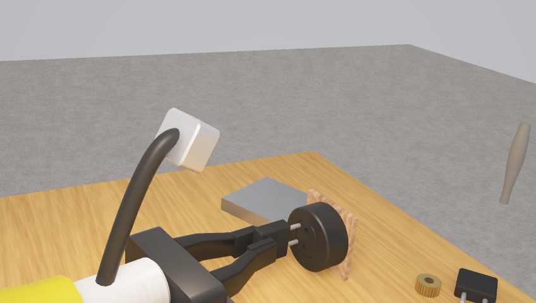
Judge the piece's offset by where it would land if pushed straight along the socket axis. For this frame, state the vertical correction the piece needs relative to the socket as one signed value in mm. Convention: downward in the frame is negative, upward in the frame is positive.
-7.4 mm
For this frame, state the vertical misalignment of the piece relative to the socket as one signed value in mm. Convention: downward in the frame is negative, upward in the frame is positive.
+7.4 mm
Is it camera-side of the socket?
No.
